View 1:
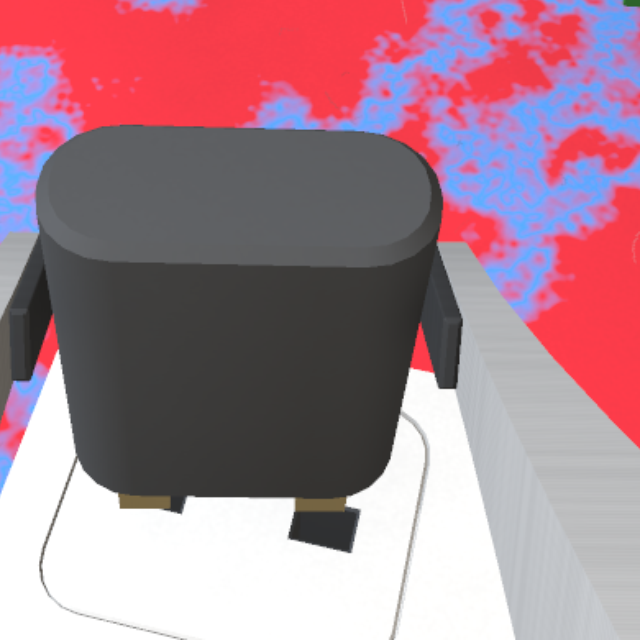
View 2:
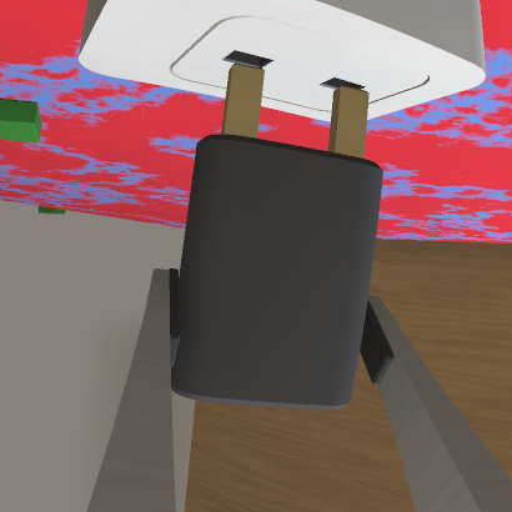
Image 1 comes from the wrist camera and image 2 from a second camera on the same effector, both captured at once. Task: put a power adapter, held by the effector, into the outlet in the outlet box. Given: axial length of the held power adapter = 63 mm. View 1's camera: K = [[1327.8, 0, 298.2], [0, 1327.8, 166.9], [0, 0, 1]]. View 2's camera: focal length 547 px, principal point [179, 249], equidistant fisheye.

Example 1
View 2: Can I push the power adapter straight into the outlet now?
Not yet. Tilt the power adapter's back end 3.1 deg right, pivoting on its leading end. Twist it 13.7 deg clockwise, as seen from its back end. Move the power adapter 0.7 mm left and 0.9 mm towards the camera. Then push it straight in.

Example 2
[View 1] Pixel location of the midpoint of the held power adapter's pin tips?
[232, 497]

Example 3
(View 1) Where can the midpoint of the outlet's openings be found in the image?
[240, 504]

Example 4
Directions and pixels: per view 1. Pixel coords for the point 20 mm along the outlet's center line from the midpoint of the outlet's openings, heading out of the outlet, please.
[235, 434]

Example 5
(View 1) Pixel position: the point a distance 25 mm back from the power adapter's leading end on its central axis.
[235, 397]

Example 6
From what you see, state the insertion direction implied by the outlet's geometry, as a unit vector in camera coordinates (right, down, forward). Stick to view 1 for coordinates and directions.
[-0.01, 0.61, 0.80]

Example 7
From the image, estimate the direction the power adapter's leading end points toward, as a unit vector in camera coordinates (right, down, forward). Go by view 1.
[-0.05, 0.64, 0.77]

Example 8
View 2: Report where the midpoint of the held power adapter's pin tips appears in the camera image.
[300, 78]

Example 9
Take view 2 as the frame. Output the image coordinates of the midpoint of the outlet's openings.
[297, 73]

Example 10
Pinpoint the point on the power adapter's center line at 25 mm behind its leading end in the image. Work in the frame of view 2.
[287, 202]

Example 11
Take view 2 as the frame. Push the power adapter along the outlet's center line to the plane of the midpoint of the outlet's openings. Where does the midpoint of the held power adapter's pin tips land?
[300, 74]

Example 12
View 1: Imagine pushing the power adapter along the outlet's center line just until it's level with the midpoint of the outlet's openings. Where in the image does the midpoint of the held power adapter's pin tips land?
[233, 499]
